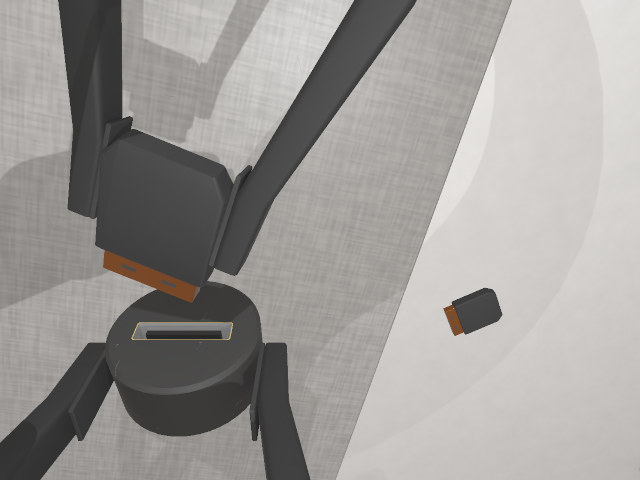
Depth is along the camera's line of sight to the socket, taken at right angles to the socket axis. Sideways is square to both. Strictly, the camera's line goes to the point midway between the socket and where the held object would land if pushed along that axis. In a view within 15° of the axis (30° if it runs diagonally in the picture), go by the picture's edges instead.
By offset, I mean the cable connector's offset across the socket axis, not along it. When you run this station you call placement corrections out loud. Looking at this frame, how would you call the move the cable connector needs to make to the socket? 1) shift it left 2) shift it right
2
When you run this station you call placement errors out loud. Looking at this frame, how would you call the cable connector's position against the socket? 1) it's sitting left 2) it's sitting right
1
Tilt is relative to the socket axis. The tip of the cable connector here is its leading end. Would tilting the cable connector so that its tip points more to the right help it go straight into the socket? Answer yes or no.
yes
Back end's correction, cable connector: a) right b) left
b
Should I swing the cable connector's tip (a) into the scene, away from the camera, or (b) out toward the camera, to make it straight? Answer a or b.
b
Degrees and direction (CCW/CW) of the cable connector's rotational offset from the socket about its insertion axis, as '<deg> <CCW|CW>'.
12 CW
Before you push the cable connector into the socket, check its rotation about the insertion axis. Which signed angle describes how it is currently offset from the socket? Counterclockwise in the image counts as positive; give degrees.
-12°
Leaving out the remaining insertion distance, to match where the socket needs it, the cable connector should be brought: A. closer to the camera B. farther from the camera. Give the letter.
A
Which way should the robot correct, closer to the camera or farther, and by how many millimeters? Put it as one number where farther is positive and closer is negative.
-13 mm
